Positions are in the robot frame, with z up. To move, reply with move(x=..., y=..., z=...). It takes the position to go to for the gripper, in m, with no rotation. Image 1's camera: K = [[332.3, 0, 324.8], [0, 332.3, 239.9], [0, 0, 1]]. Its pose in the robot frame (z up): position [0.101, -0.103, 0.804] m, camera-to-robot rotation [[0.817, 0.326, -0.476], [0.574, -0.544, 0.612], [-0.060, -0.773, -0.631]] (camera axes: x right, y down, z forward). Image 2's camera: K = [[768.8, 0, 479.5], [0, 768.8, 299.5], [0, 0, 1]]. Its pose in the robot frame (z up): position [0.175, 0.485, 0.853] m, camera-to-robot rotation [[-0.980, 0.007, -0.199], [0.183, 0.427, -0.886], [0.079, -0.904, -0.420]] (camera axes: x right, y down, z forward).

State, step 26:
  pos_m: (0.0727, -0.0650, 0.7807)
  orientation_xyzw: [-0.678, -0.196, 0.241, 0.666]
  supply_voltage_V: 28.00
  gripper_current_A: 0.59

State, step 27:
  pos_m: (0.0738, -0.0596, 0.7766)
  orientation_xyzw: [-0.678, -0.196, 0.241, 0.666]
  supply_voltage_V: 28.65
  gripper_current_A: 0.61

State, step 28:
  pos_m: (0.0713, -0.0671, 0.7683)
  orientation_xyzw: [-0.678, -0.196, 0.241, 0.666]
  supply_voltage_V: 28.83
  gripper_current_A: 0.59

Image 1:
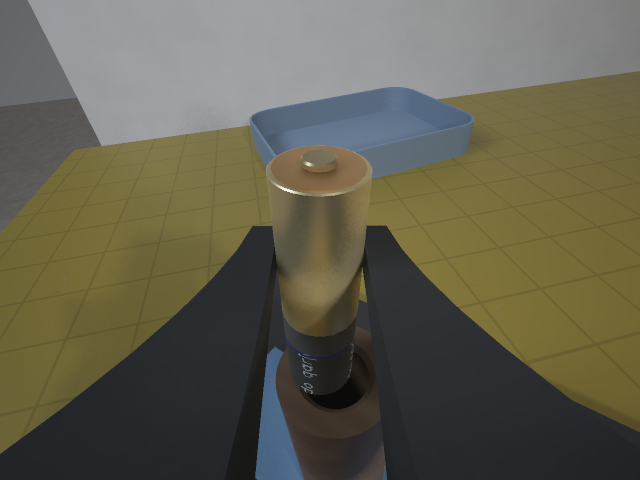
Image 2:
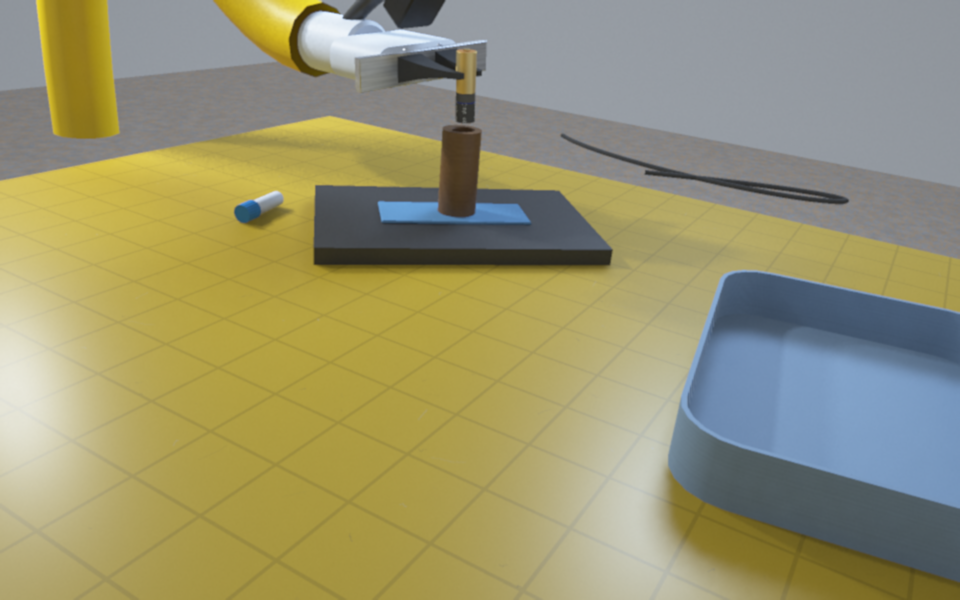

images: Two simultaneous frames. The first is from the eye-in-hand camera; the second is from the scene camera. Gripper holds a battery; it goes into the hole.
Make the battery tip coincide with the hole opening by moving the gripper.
move(x=0.0735, y=-0.0644, z=0.7630)
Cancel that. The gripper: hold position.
move(x=0.0713, y=-0.0671, z=0.7683)
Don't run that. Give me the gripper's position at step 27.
(0.0738, -0.0596, 0.7766)
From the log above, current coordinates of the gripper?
(0.0713, -0.0671, 0.7683)
